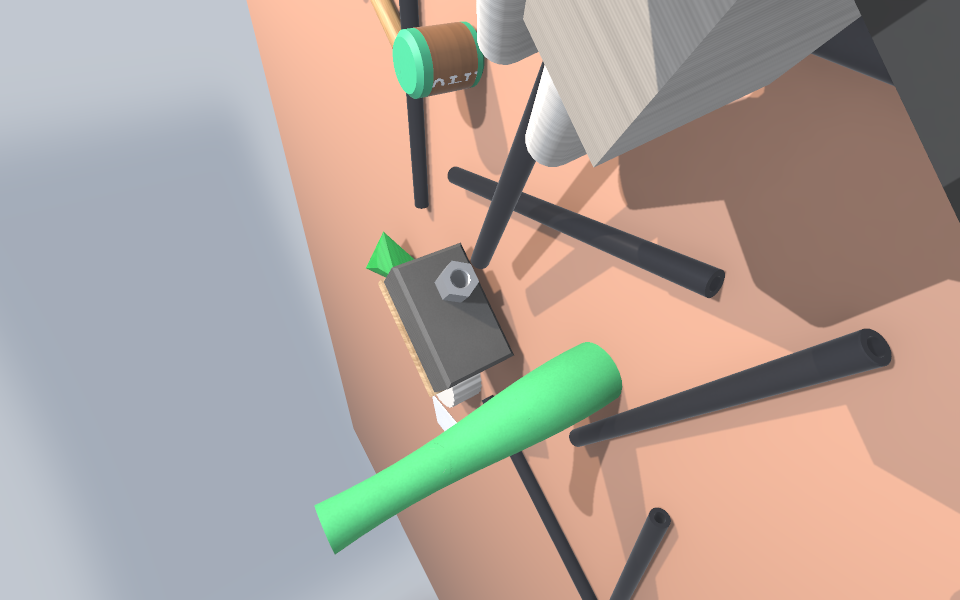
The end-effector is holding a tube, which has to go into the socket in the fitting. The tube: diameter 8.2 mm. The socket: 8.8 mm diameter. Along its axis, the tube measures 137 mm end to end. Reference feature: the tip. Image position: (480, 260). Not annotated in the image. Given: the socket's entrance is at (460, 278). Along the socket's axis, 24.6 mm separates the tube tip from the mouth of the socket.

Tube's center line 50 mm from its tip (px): (508, 191)
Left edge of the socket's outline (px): (451, 277)
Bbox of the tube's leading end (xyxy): [470, 251, 489, 269]
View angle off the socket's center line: 25°
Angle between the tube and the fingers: 24°
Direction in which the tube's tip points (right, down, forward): [-0.18, 0.37, 0.91]
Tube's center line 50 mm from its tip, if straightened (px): (533, 211)
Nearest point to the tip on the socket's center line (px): (478, 262)
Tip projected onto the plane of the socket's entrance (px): (462, 276)
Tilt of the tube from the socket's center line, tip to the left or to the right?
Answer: Right
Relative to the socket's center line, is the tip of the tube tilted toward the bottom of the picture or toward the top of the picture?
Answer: Down
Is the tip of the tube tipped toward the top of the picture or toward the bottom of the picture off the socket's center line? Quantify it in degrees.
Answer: Down, 7°
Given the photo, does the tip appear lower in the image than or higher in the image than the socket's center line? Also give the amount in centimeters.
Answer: Higher, 0.09 cm
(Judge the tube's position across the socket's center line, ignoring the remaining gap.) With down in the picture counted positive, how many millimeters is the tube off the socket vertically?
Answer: -0.9 mm
